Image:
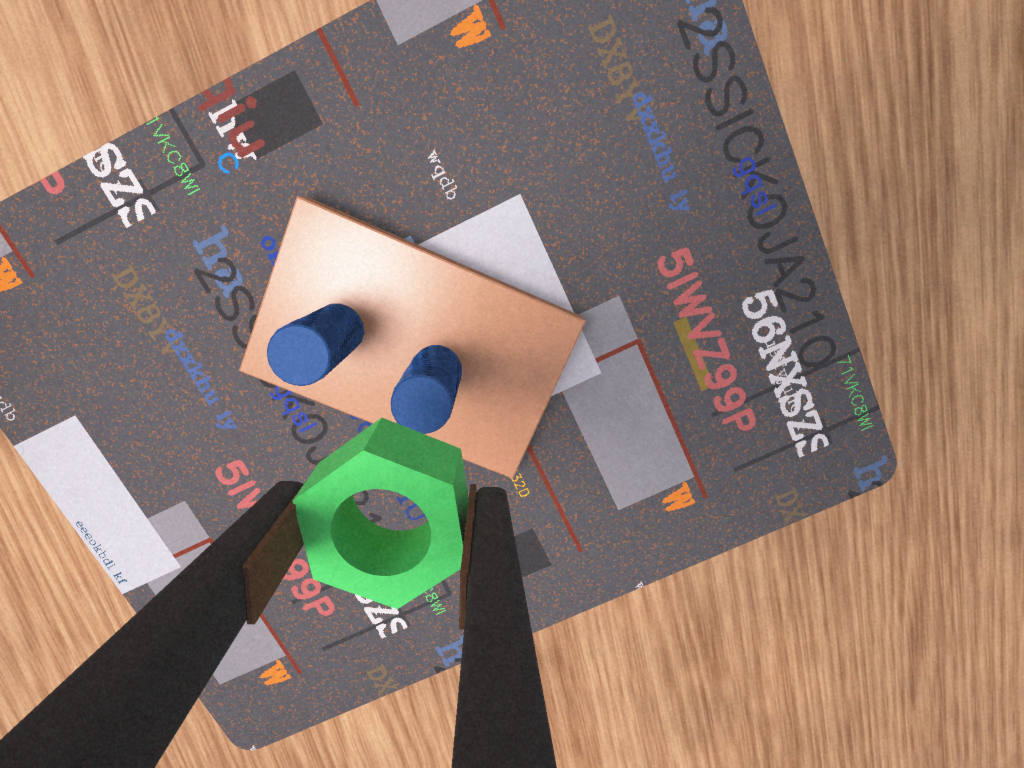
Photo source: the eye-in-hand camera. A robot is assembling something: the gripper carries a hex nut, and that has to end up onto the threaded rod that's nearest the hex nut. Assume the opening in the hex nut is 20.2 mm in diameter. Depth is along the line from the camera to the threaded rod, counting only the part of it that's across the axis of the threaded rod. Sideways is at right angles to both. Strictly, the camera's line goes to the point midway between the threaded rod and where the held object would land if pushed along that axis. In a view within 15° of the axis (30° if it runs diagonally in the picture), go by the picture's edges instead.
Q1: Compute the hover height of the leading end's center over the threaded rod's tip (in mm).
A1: 55.4 mm
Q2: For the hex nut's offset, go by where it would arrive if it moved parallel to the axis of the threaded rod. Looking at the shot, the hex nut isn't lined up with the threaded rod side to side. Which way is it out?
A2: Right
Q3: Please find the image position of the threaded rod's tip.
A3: [421, 405]
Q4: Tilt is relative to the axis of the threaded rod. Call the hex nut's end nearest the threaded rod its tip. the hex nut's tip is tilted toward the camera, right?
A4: yes
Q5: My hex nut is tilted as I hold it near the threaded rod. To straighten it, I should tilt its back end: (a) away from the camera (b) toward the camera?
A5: b
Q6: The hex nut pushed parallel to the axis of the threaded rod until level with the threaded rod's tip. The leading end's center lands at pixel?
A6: [425, 416]
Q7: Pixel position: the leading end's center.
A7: [397, 491]
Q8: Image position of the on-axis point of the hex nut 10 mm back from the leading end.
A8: [388, 515]
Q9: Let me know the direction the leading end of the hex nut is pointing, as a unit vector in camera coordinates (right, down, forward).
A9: [0.02, -0.33, 0.94]
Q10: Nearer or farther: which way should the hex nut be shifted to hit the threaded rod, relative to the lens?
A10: Nearer
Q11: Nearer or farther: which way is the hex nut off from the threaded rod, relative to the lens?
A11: Farther
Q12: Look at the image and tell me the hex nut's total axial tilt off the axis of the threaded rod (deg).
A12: 5 deg
